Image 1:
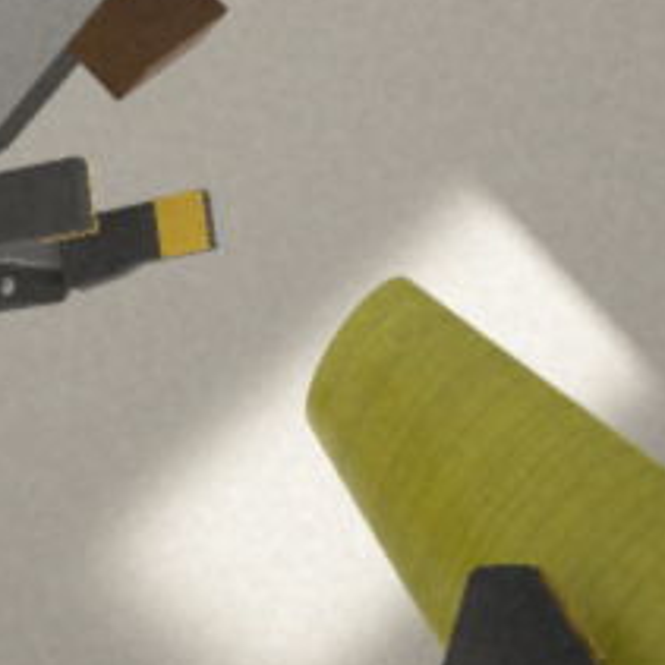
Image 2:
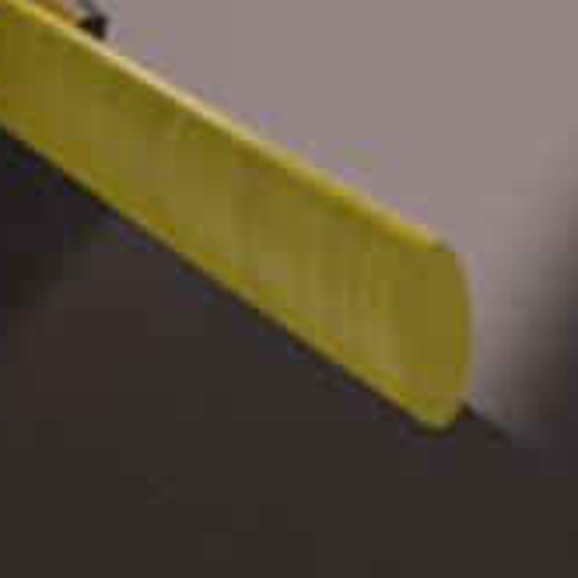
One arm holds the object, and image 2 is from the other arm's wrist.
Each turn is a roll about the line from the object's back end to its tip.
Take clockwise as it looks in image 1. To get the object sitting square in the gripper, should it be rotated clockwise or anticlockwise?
anticlockwise
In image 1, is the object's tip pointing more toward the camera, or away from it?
away
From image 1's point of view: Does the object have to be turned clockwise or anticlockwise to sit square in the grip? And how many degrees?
anticlockwise, 25.0 degrees
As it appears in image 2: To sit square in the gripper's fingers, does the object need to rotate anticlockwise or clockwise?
clockwise
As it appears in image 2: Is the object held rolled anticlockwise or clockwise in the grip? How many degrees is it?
anticlockwise, 25.0 degrees
